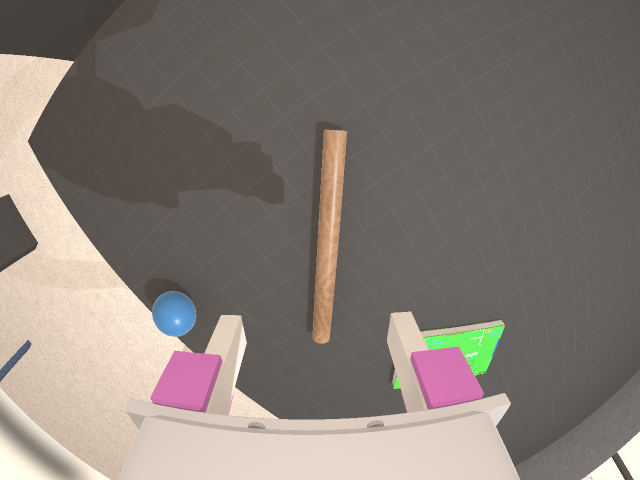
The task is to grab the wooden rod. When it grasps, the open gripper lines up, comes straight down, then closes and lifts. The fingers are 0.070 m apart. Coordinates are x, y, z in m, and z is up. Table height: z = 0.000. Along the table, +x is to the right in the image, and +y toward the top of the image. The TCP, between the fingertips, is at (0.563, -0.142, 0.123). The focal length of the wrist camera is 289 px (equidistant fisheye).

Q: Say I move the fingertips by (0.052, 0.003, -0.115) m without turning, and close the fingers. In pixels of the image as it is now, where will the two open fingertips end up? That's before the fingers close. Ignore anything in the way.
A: (336, 236) and (417, 235)

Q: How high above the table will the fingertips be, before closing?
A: 0.008 m

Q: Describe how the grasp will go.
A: A finger hits the wooden rod on the way in.

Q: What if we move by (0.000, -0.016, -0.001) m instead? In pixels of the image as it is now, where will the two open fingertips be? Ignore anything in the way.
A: (249, 351) and (384, 349)

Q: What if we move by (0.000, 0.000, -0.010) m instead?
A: (248, 317) and (384, 315)

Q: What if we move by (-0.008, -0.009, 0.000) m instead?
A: (231, 342) and (370, 341)

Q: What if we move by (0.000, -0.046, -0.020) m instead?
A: (261, 364) and (372, 362)
